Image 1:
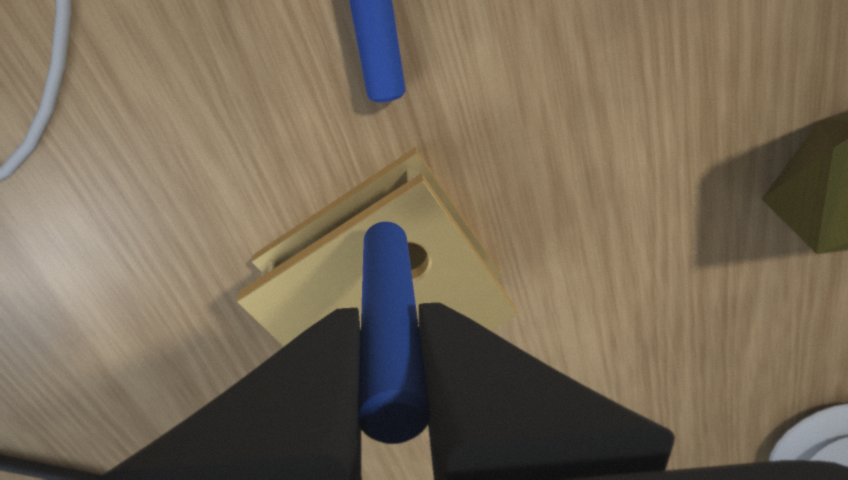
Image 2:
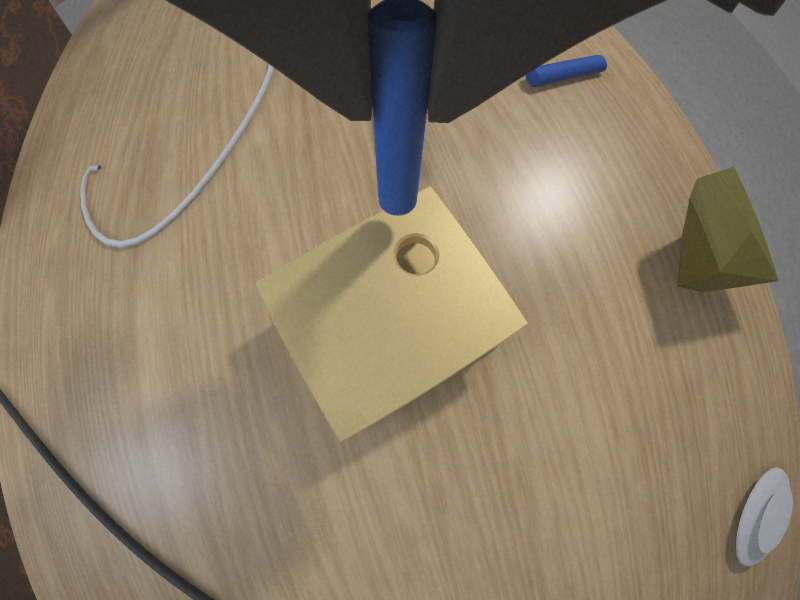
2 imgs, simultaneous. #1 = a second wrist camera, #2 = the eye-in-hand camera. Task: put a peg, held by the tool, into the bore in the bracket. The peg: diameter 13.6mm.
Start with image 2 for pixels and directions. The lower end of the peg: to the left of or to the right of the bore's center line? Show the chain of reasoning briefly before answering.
Leading end at (397, 201), bore at (416, 253)
Gap along the axis ≈ 11.2 mm
Pushed straight in, it lands at (397, 215)
Its miss has a component of 22.4 px left
Scale that way ≈ 2.66 px/mm
Offset = 22.4 / 2.66 = 8.4 mm
So: left
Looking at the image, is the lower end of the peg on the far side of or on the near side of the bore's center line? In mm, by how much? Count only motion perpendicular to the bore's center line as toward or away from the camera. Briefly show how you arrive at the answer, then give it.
Image 2: leading end at (397, 201), bore at (416, 253)
Image 1: leading end at (385, 239), bore at (407, 262)
Let g be the gap along the axis, d the offset away from image 2's camera, and s the offset to the right in image 2
s ≈ -8.4 mm
In image 2 it looks 17.6 mm out along the axis: 0.38 g + 0.92 d + 0.07 s = 17.6
In image 1 it looks -8.3 mm out along the axis: 0.51 g - 0.85 d + 0.13 s = -8.3
Solving: g = 11.1 mm, d = 15.2 mm
So: 15.2 mm to the far side
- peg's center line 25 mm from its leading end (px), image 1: (387, 280)
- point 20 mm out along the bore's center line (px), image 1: (411, 294)
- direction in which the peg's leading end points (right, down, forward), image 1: [-0.09, -0.45, 0.89]
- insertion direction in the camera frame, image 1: [-0.09, -0.47, 0.88]
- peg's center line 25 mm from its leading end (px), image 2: (398, 158)
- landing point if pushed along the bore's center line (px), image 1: (384, 223)
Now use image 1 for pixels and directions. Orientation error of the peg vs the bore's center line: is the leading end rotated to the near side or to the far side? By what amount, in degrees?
1 degree to the far side
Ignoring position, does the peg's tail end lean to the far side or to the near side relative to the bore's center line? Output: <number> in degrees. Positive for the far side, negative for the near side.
-1
